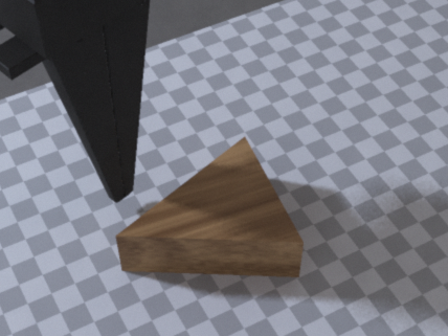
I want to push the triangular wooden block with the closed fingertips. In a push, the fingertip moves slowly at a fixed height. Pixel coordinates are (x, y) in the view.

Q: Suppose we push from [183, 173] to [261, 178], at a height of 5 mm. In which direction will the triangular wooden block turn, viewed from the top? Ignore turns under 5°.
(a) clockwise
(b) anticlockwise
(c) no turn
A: a
